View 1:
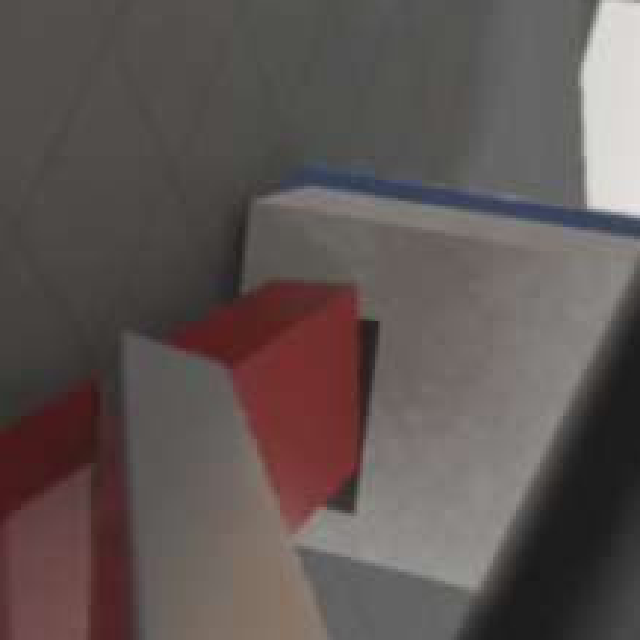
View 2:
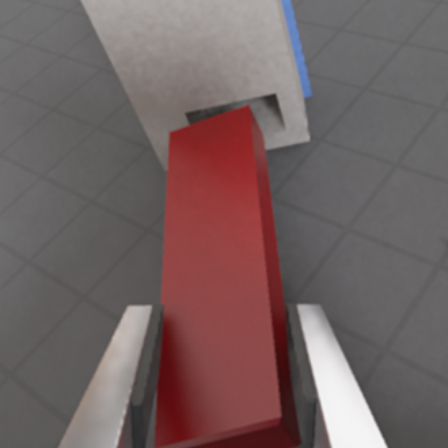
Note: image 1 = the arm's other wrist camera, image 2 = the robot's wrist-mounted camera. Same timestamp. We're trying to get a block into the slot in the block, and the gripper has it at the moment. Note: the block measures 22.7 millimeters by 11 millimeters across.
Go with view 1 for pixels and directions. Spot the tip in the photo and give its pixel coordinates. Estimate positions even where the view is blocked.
x=316, y=370
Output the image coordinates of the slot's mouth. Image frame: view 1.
x=316, y=408
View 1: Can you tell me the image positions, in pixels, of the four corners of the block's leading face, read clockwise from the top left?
x=280, y=284, x=353, y=289, x=353, y=457, x=281, y=449
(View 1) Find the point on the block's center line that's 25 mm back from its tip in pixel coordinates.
x=247, y=425
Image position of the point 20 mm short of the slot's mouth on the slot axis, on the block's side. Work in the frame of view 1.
x=259, y=446
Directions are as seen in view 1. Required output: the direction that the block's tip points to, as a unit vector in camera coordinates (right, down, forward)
[0.36, -0.16, 0.92]
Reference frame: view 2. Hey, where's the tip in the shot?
x=216, y=131
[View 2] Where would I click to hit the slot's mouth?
x=236, y=121
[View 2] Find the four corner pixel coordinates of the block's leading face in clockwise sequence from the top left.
x=173, y=131, x=247, y=106, x=259, y=132, x=188, y=156
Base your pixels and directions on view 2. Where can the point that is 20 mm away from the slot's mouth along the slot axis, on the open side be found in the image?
x=238, y=173
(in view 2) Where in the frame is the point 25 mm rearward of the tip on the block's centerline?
x=219, y=195
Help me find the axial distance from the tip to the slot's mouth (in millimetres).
2.6
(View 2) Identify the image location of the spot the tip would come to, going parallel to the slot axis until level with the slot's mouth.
x=216, y=125
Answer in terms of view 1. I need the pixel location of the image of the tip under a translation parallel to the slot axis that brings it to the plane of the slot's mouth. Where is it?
x=323, y=366
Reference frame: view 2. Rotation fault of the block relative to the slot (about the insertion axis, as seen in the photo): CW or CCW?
CCW
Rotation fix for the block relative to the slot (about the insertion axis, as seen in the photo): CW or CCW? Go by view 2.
CW
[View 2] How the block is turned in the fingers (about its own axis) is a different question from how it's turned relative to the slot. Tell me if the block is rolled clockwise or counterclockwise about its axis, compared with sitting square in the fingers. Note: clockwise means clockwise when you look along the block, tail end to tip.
counterclockwise
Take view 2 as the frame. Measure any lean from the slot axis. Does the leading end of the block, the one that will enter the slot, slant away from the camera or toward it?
away
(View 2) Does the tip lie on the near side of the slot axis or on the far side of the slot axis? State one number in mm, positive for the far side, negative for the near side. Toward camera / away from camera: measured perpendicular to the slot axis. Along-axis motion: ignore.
1.2
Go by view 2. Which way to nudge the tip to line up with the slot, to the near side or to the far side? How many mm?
1.2 mm to the near side
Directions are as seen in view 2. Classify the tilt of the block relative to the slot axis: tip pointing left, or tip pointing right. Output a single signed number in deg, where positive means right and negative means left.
-2
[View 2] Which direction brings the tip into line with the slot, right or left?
right
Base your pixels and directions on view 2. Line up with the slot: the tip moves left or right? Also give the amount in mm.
5.4 mm right
